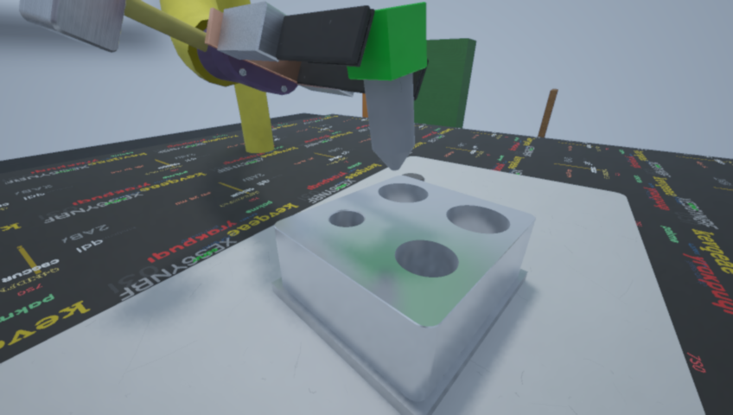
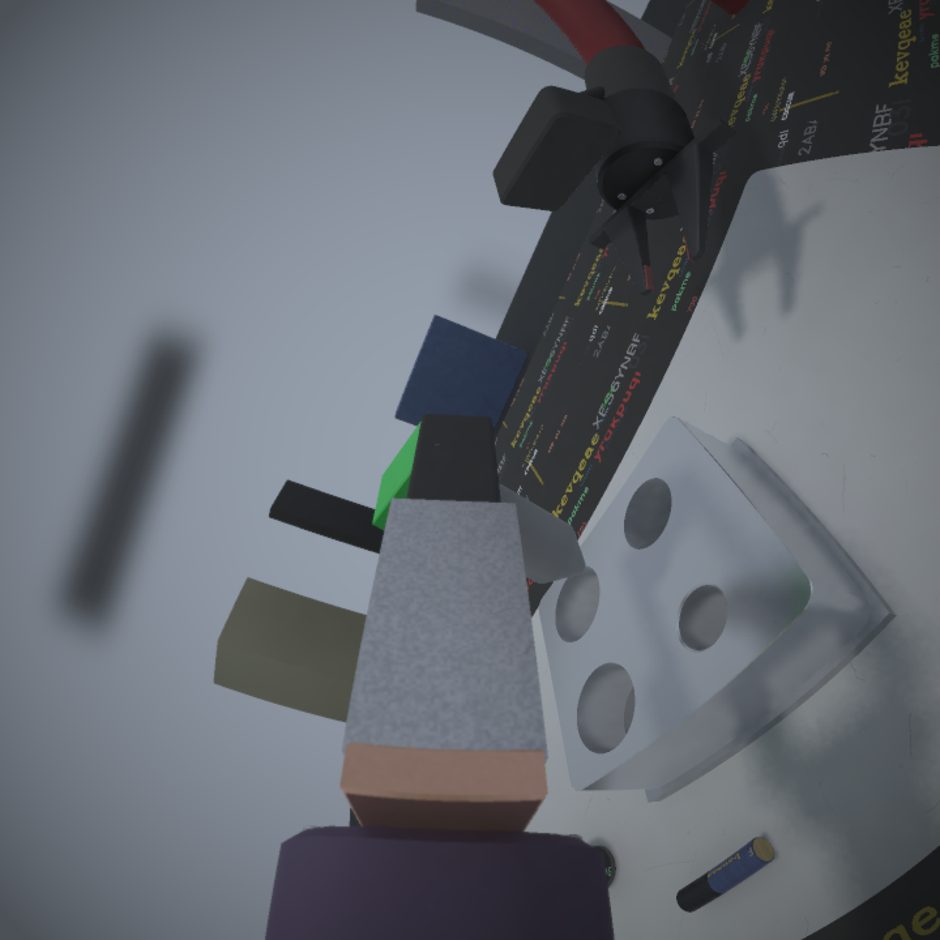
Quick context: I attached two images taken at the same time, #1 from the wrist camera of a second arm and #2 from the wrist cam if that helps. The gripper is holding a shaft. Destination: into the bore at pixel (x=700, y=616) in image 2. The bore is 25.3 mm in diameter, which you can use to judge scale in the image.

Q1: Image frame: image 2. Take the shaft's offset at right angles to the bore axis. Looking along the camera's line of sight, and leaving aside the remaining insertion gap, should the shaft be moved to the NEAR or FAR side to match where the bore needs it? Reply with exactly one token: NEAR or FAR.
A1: NEAR
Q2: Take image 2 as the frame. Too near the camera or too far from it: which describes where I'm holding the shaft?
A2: Too far from it.
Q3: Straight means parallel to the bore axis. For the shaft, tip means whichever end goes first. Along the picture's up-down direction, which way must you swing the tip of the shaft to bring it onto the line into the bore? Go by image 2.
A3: Upward
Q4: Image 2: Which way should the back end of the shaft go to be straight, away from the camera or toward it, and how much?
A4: Away from the camera, 7.4 degrees.
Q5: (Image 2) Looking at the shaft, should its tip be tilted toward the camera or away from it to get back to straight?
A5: toward
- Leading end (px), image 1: (395, 168)
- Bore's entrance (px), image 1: (346, 217)
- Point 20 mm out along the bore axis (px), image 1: (346, 191)
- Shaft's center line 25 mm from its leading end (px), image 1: (391, 128)
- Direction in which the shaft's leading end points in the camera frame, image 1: [0.14, 0.82, 0.56]
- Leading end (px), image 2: (579, 567)
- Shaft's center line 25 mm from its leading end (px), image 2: (532, 542)
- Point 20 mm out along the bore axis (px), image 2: (663, 608)
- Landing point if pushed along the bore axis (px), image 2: (654, 588)
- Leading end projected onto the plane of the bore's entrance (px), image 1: (391, 225)
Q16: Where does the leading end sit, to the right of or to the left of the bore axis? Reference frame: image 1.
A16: Right
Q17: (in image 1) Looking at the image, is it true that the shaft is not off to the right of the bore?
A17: No
